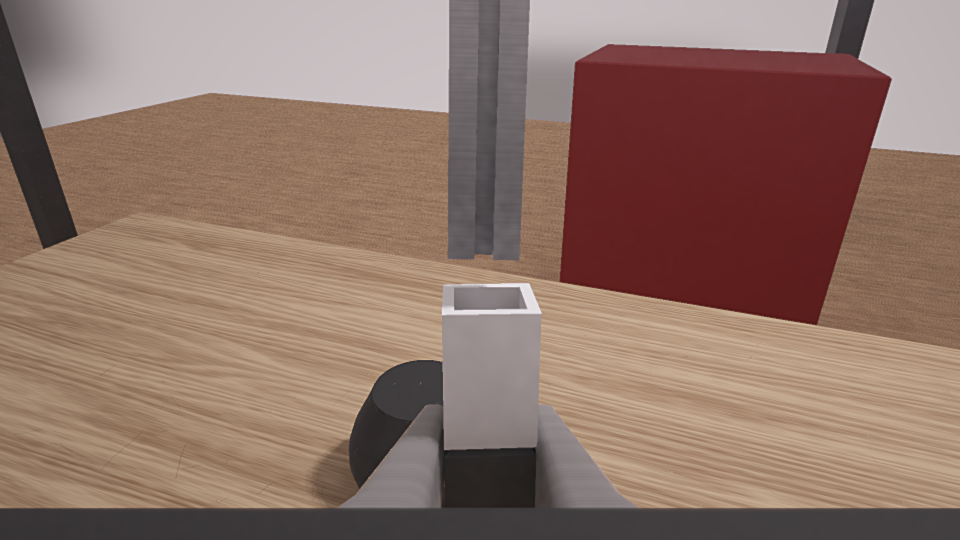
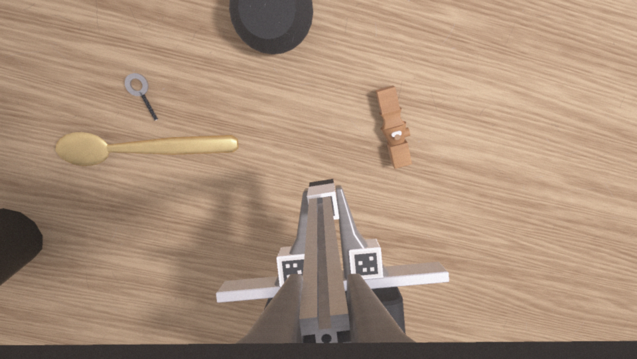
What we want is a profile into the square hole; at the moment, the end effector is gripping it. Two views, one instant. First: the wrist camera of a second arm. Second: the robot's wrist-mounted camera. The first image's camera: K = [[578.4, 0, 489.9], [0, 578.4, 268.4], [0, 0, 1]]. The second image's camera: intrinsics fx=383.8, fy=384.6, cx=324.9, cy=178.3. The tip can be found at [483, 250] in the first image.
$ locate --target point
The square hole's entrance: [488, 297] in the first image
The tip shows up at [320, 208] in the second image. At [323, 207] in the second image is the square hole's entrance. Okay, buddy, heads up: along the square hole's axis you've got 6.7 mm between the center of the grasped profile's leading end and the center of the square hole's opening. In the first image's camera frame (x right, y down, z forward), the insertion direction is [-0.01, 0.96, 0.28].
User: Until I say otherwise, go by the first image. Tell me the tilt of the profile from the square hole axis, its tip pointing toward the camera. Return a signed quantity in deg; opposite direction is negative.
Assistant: 0.1

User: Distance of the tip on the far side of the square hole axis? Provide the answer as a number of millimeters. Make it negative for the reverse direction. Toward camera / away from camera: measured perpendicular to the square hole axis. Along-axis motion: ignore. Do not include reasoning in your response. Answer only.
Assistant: 2

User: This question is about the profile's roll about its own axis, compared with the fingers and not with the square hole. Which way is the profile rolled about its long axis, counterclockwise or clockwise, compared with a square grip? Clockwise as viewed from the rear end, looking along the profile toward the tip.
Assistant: Counterclockwise

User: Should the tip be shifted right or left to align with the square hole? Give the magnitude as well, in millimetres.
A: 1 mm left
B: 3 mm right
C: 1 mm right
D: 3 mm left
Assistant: C

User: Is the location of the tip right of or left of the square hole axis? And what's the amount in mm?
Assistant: 1 mm left
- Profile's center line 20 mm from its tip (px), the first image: [486, 110]
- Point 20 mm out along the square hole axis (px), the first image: [489, 161]
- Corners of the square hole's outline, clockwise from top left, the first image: [453, 287], [519, 286], [527, 309], [454, 310]
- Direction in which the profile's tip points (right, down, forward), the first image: [-0.03, 0.96, 0.27]
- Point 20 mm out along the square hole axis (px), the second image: [323, 219]
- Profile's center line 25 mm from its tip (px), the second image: [321, 224]
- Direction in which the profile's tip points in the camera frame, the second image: [-0.02, -0.18, 0.98]
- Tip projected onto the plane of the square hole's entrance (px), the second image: [321, 204]
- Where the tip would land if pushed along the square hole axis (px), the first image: [483, 294]
